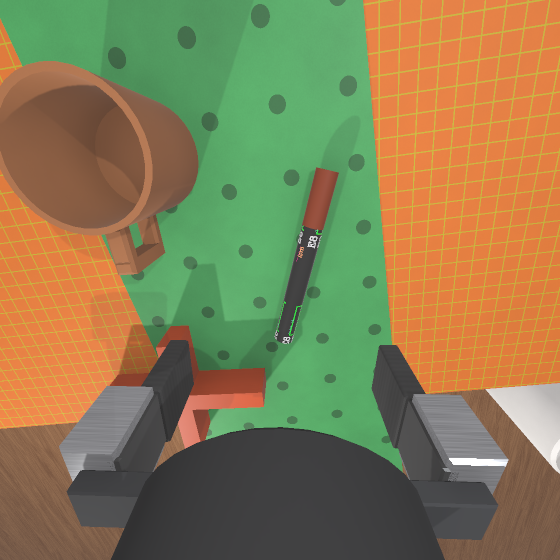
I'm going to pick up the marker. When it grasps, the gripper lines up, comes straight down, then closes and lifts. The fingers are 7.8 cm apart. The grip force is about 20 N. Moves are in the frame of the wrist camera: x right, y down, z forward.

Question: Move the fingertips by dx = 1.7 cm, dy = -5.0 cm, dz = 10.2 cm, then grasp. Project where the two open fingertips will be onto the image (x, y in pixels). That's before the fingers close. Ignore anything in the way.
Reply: [253, 262] and [353, 264]

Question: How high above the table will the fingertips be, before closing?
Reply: 0.7 cm

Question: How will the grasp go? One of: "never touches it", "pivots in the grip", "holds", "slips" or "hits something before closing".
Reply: holds

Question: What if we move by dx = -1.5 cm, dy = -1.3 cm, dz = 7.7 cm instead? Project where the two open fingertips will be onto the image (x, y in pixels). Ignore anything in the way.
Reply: [204, 312] and [316, 315]

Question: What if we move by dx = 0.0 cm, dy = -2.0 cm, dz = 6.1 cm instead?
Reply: [220, 304] and [343, 307]

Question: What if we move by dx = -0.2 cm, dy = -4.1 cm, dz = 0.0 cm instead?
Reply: [186, 266] and [369, 270]

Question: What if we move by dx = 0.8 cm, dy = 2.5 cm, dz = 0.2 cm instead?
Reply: [211, 420] and [392, 425]

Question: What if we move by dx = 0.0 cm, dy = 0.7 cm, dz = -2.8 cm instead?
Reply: [165, 407] and [402, 414]

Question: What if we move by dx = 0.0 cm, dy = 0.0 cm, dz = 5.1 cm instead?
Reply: [217, 338] and [346, 341]

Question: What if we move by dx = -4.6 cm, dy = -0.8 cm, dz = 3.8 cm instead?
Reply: [130, 328] and [270, 331]
